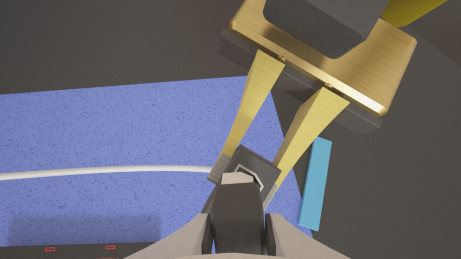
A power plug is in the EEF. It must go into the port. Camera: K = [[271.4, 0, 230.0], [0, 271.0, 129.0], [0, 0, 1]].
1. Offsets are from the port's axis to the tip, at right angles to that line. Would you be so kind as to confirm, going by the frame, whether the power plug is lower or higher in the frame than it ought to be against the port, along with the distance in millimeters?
Higher, 1 mm
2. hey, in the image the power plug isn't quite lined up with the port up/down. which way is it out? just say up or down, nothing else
up
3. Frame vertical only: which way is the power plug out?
Toward the top
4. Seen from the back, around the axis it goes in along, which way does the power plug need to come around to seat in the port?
Clockwise
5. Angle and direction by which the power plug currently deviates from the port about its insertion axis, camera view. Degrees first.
36° counterclockwise
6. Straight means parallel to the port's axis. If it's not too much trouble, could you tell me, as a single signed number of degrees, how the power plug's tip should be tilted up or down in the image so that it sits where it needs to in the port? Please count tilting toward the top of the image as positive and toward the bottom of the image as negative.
-13°
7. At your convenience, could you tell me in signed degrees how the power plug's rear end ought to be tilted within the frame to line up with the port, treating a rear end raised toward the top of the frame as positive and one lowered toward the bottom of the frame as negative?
+13°
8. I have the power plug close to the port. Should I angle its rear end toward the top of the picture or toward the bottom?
Top
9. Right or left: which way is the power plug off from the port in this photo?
It's off to the left.
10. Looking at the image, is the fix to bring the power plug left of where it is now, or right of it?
The fix is to bring it right.
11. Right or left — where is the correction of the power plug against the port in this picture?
Right
